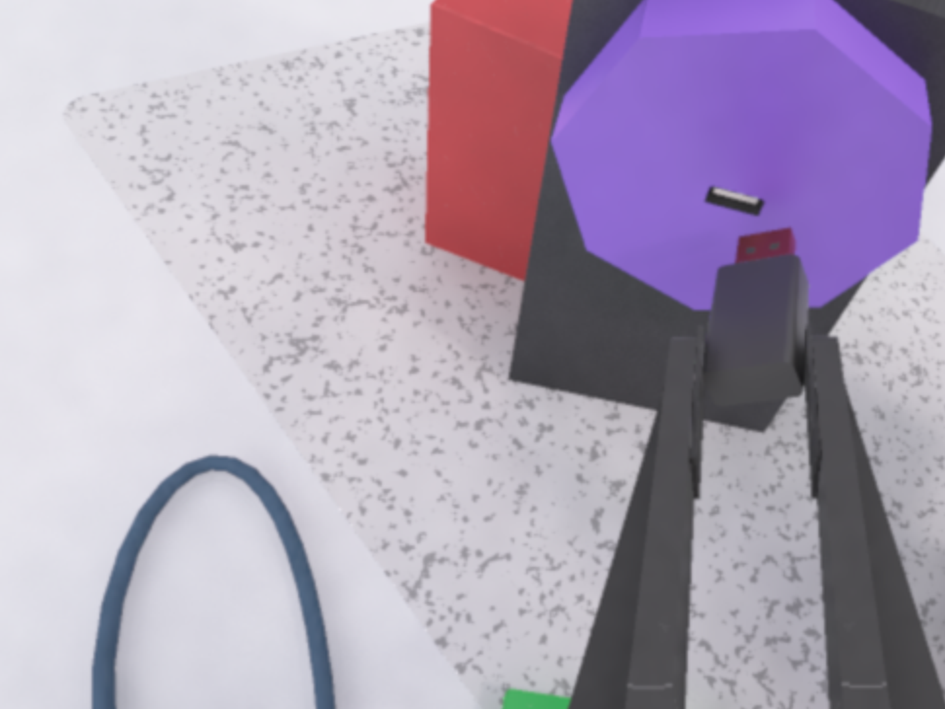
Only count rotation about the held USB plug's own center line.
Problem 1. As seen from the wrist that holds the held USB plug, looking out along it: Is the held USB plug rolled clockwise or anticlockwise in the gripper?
anticlockwise
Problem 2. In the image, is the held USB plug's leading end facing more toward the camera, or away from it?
away
